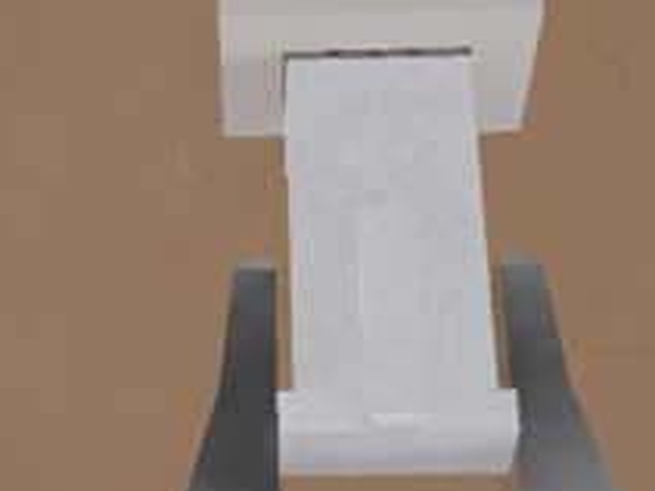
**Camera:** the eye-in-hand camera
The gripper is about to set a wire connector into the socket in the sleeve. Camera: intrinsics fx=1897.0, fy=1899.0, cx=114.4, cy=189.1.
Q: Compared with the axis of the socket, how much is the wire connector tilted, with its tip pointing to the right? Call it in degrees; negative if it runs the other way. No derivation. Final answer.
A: 0

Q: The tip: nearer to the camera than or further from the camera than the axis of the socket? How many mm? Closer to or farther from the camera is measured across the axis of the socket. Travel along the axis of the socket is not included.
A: 0.0 mm

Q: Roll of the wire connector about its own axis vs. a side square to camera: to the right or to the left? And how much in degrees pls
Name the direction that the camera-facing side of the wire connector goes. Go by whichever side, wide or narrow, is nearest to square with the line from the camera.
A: Right, 4°

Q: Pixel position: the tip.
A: [375, 78]

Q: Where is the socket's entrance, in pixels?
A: [375, 76]

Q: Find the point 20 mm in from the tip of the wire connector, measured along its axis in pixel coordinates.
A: [395, 447]

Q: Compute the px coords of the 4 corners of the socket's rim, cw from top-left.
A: [283, 51], [472, 47], [464, 100], [283, 103]

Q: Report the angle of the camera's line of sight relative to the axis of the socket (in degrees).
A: 57°

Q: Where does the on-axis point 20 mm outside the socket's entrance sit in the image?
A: [395, 444]

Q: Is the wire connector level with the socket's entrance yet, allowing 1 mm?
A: Yes

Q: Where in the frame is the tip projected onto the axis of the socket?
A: [375, 78]

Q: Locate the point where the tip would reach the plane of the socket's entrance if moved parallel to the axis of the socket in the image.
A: [375, 76]
